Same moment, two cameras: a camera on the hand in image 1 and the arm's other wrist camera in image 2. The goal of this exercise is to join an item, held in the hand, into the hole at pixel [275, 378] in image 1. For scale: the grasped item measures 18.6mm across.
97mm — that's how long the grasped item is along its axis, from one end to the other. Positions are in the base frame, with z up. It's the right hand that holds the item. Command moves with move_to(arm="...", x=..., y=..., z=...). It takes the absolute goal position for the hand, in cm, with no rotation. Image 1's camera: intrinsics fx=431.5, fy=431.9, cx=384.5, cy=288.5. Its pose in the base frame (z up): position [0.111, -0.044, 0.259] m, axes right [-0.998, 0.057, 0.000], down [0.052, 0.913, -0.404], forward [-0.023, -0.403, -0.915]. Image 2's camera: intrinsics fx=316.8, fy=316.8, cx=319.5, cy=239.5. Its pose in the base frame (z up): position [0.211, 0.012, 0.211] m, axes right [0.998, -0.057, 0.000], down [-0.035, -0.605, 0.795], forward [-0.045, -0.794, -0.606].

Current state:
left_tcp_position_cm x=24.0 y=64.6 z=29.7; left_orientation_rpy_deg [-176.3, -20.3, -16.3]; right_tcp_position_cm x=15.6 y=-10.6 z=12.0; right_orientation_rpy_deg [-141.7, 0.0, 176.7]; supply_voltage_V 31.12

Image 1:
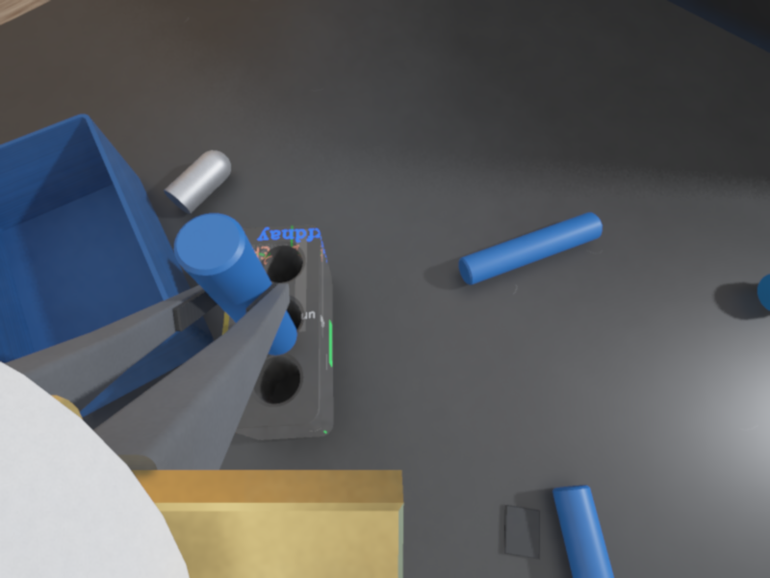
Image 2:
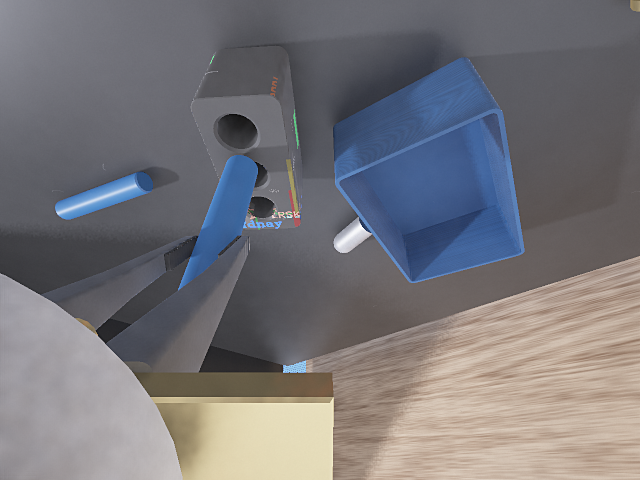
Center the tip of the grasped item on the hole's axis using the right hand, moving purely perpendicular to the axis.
move_to(arm="right", x=15.7, y=-8.7, z=12.0)
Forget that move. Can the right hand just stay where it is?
move_to(arm="right", x=15.6, y=-10.6, z=12.0)
